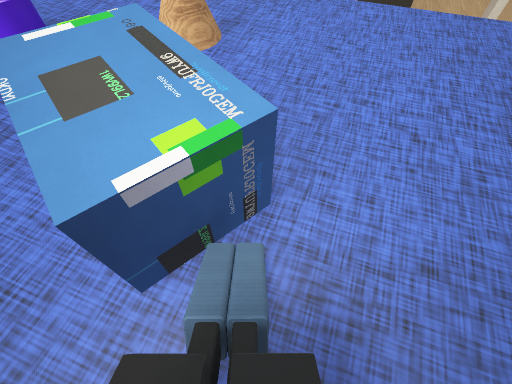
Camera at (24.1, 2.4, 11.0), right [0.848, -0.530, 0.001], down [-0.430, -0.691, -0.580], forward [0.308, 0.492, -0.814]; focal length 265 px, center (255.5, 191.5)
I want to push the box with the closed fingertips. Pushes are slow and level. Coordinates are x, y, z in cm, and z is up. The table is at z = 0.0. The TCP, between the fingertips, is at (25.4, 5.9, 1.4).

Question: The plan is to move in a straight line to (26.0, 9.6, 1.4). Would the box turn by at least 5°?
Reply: Yes

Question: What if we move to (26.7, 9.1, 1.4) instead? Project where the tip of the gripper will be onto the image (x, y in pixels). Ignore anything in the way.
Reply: (227, 187)

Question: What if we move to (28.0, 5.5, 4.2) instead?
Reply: (310, 195)
